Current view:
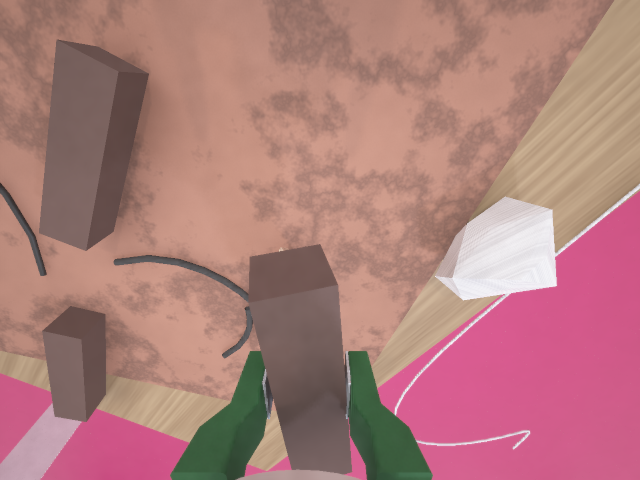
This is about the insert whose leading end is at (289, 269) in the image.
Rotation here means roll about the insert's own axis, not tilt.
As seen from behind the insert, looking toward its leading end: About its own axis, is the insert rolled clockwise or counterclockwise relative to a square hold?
clockwise
